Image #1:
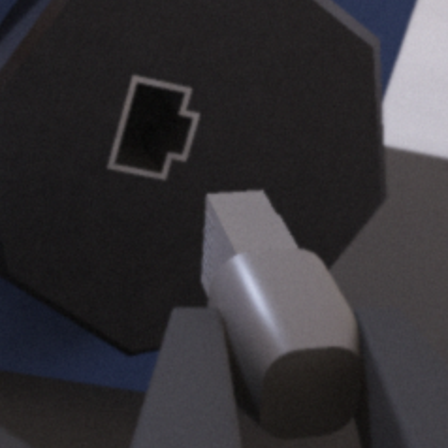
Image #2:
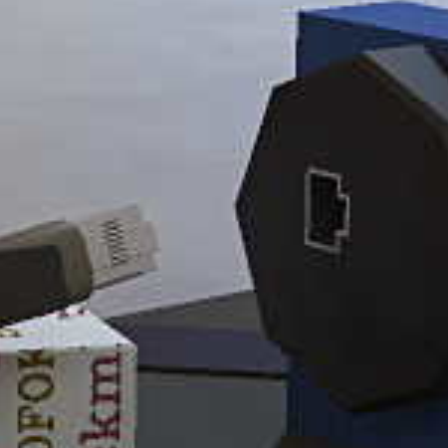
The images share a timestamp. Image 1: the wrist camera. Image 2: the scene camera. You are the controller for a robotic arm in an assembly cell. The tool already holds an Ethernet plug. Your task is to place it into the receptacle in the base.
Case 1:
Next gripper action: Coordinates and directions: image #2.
Swing the Ethernet plug's tail end 8 degrees up in the image, pivoting on its leading end. Turn it 16 degrees clockwise, as seen from its tail end. Then push it straight in.
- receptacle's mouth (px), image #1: (149, 128)
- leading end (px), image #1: (231, 235)
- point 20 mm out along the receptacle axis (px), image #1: (183, 174)
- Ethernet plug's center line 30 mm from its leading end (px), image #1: (304, 381)
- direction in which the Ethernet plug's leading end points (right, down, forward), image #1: [-0.19, -0.53, 0.83]
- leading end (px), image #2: (136, 237)
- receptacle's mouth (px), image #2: (323, 210)
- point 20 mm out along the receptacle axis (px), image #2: (236, 223)
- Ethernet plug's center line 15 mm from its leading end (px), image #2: (68, 260)
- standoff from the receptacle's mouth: 42 mm
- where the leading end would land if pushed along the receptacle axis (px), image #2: (323, 209)
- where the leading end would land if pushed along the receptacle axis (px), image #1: (150, 127)
